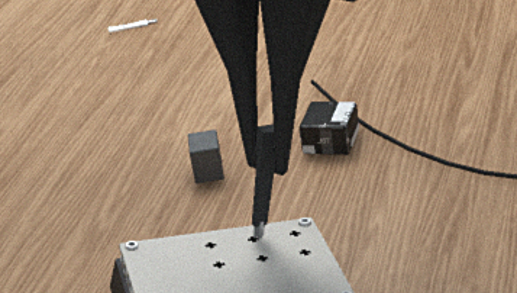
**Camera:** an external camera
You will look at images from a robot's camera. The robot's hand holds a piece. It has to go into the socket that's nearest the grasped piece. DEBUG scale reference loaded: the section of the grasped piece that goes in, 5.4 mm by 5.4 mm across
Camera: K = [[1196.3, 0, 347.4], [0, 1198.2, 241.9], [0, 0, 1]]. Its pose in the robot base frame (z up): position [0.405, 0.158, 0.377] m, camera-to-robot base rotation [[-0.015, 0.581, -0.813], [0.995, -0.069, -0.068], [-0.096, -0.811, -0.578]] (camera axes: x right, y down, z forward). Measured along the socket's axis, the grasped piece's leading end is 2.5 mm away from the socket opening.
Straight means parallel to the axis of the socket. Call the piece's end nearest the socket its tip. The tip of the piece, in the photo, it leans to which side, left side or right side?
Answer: left

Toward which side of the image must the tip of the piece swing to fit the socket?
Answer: Right

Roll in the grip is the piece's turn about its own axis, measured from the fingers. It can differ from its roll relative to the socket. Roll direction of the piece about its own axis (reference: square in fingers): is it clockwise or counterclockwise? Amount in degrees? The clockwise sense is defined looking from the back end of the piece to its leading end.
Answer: Hard to tell from this view: somewhere between 82 deg clockwise and 23 deg clockwise. I'd look again from closer, or from another side.

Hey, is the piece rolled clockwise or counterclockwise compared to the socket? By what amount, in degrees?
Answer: Hard to tell from this view: somewhere between 33 deg clockwise and 25 deg counterclockwise. I'd look again from closer, or from another side.

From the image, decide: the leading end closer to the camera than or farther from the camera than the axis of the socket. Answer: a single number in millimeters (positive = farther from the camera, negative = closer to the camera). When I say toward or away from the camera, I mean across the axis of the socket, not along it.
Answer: -1

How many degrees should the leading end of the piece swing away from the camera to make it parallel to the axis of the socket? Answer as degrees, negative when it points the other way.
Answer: -2

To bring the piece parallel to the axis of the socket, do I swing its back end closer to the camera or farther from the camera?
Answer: Farther

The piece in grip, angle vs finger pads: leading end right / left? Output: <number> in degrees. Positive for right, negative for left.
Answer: -8

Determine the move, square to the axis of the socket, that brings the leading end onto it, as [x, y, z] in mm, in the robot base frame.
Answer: [-0.4, -2.4, 0.3]

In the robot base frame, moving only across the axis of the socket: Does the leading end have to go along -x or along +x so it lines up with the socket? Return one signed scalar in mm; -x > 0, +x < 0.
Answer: 0

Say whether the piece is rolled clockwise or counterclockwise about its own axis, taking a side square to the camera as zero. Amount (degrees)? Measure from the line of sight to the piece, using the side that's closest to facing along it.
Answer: Hard to tell from this view: somewhere between 16 deg clockwise and 42 deg counterclockwise. I'd look again from closer, or from another side.

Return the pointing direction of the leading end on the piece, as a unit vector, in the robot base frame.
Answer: [0.02, -0.22, -0.97]
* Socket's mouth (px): [253, 239]
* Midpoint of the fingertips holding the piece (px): [267, 169]
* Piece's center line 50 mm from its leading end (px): [267, 151]
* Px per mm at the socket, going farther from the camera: 1.1
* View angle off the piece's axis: 55 deg
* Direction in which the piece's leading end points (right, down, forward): [-0.13, 0.82, 0.56]
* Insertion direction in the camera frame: [-0.04, 0.84, 0.54]
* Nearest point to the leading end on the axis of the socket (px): [253, 235]
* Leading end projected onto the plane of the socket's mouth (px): [258, 240]
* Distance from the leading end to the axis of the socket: 2 mm
